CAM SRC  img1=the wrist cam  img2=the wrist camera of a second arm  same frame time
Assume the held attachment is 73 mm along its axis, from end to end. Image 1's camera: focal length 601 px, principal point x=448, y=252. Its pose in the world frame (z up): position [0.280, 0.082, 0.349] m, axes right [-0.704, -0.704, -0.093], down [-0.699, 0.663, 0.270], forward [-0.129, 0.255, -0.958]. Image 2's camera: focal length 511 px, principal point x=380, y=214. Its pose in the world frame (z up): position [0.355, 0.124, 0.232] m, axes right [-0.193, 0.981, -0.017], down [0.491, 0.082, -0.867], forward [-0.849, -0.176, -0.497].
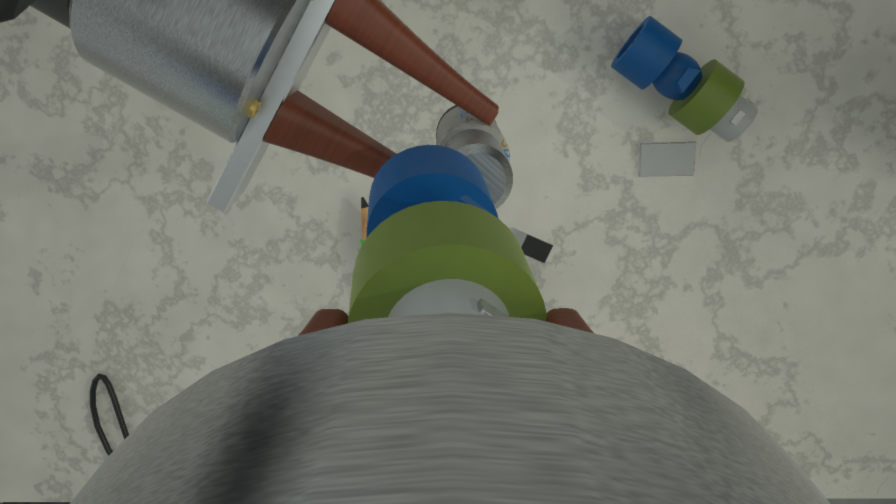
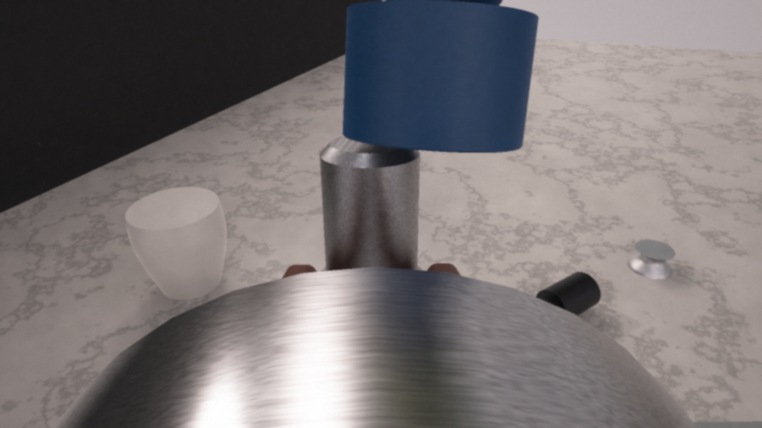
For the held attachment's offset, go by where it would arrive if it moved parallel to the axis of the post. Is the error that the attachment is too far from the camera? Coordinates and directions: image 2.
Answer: No
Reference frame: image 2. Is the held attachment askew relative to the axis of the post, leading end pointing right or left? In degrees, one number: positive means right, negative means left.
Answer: -3
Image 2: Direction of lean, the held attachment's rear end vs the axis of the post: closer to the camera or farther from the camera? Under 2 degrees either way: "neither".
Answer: Farther
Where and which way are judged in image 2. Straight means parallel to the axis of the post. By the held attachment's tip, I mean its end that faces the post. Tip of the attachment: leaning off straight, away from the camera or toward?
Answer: Toward
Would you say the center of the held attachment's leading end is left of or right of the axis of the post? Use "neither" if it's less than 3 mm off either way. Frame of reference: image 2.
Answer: Right
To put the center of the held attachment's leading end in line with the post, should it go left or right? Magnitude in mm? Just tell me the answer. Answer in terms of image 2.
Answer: 10.9 mm left
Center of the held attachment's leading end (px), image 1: x=428, y=201
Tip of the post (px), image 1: x=477, y=181
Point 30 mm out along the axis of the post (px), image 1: x=484, y=215
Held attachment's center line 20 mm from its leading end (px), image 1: x=433, y=236
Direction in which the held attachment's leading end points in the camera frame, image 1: [-0.09, -0.46, 0.88]
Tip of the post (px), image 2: x=369, y=142
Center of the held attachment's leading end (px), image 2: x=431, y=140
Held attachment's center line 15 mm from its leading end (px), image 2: x=438, y=47
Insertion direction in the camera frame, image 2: [0.01, 0.92, 0.39]
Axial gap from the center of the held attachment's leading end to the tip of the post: 2.4 mm
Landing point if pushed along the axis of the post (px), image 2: x=430, y=153
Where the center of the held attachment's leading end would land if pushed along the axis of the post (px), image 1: x=429, y=199
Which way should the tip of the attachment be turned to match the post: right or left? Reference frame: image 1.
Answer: Right
